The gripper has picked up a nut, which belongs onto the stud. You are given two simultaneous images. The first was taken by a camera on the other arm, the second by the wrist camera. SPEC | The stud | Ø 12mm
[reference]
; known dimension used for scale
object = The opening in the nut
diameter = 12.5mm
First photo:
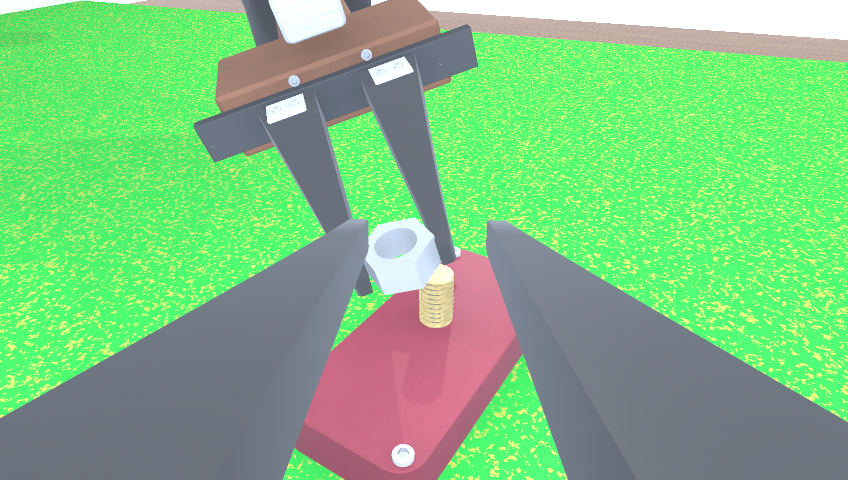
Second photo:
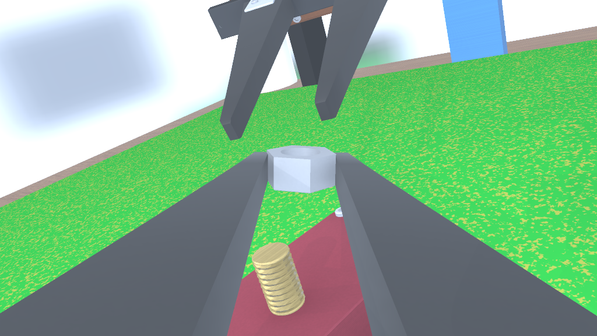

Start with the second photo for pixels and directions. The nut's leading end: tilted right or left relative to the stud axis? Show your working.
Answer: Leading end at (300, 183)
10 mm back along its center line: (300, 152)
If it were straight, that would be at (291, 154)
The difference has a component of 9.3 px right
At about 3.23 px/mm, that's 9.3 / 3.23 = 2.9 mm
Its top leans asin(2.9 / 10) = 17° that way, so its leading end points left
So: Left

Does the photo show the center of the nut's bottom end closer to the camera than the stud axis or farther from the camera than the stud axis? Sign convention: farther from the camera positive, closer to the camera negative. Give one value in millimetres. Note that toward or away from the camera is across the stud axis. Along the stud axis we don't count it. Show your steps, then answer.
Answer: The second photo: leading end at (300, 183), stud at (269, 252)
The first photo: leading end at (405, 268), stud at (436, 273)
Let g be the gap along the axis, d the offset away from the second photo's camera, and s the offset to the right in the second photo
s ≈ 15.3 mm
In the second photo it looks 16.8 mm out along the axis: 0.88 g + 0.47 d - 0.03 s = 16.8
In the first photo it looks 1.3 mm out along the axis: 0.82 g - 0.53 d - 0.24 s = 1.3
Solving: g = 13.5 mm, d = 11.5 mm
So: 11.5

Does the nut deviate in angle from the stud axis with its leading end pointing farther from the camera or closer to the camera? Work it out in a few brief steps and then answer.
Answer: Leading end at (300, 183)
10 mm back along its center line: (300, 152)
If it were straight, that would be at (291, 154)
The difference has a component of 0.5 px farther from the camera
At about 0.96 px/mm, that's 0.5 / 0.96 = 0.5 mm
Its top leans asin(0.5 / 10) = 3° that way, so its leading end points closer to the camera
So: Closer

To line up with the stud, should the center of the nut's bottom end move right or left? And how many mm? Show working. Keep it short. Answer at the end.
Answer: Leading end at (300, 183), stud at (269, 252)
Gap along the axis ≈ 13.5 mm
Pushed straight on, it lands at (311, 220)
Its miss has a component of 49.3 px right
Scale that way ≈ 3.21 px/mm
Offset = 49.3 / 3.21 = 15.4 mm
So: Left, 15.4 mm

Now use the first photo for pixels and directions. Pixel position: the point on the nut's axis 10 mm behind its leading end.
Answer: (395, 243)

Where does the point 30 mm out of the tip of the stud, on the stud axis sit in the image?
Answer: (437, 191)

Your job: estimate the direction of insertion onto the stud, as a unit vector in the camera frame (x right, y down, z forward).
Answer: [0.00, 0.85, 0.53]

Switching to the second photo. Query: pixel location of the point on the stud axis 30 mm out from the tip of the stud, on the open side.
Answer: (238, 160)

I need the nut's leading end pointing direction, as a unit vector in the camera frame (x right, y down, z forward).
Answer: [-0.01, 0.97, 0.24]

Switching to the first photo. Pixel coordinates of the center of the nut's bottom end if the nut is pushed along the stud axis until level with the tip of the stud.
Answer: (406, 304)
